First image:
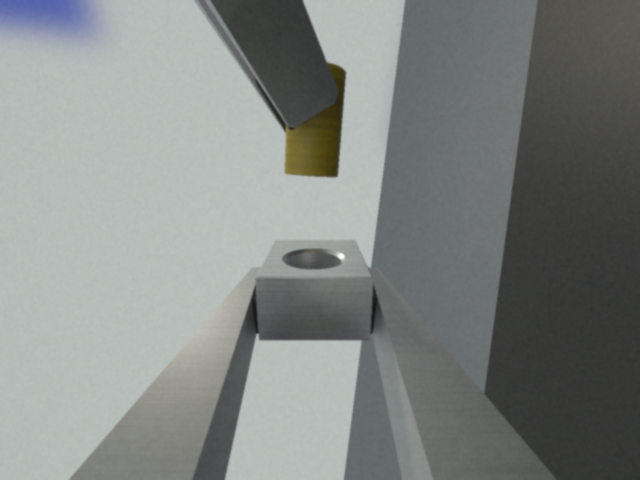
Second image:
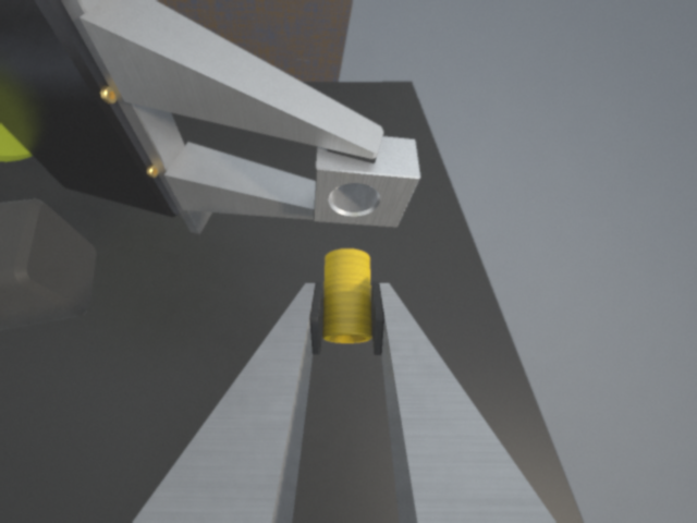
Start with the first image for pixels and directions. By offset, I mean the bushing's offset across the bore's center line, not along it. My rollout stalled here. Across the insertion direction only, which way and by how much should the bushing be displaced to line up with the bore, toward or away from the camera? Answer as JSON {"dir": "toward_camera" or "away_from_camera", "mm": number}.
{"dir": "away_from_camera", "mm": 2.5}

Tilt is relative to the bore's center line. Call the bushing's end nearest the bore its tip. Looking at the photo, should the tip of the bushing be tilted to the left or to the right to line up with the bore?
To the right.

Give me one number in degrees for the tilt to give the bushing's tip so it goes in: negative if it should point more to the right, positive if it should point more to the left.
-4°
